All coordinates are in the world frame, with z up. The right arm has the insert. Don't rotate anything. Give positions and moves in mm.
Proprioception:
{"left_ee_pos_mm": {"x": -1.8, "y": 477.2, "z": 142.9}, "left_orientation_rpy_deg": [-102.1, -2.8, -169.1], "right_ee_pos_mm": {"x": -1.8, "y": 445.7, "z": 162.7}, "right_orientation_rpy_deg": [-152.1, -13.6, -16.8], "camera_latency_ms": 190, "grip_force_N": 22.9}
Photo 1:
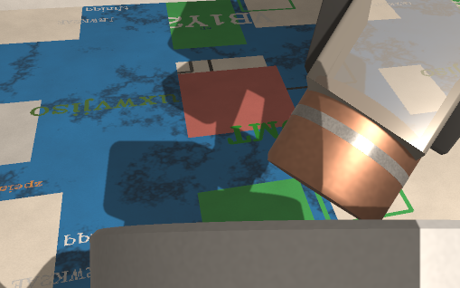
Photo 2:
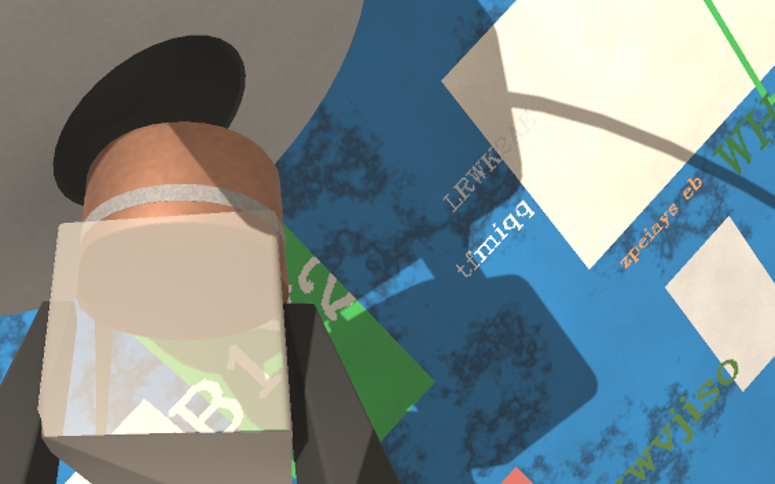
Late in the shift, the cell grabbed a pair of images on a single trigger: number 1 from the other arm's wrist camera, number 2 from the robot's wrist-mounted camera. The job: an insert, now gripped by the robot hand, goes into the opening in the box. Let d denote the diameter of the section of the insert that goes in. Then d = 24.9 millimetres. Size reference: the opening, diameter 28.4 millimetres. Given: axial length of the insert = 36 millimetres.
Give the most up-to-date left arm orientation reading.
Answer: [-102.1, -2.8, -169.1]
